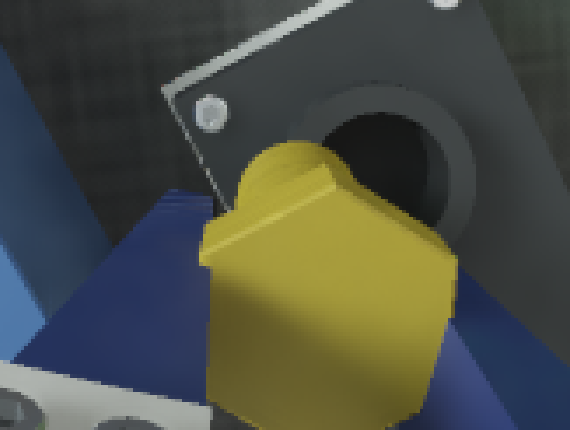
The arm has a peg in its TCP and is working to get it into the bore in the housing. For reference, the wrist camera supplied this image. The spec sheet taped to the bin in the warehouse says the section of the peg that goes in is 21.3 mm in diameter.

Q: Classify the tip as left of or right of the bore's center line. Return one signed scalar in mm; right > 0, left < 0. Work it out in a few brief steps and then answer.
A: Tip at [297, 201], bore at [379, 184]
Gap along the axis ≈ 2.6 mm
Pushed straight in, it lands at [296, 198]
Its miss has a component of 83.3 px left
Scale that way ≈ 5.56 px/mm
Offset = 83.3 / 5.56 = 15.0 mm
=> -15.0
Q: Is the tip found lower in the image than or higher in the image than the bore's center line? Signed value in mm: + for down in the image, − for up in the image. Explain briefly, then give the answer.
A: Tip at [297, 201], bore at [379, 184]
Gap along the axis ≈ 2.6 mm
Pushed straight in, it lands at [296, 198]
Its miss has a component of 13.0 px down in the image
Scale that way ≈ 5.53 px/mm
Offset = 13.0 / 5.53 = 2.4 mm
=> +2.4
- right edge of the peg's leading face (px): [357, 201]
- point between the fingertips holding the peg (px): [298, 241]
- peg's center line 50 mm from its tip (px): [315, 279]
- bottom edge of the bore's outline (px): [378, 255]
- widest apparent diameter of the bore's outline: 145 px
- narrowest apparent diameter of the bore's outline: 140 px
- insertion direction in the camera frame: [-0.04, -0.13, 0.99]
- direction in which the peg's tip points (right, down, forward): [-0.01, -0.15, 0.99]
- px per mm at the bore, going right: 5.5
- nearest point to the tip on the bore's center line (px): [382, 187]
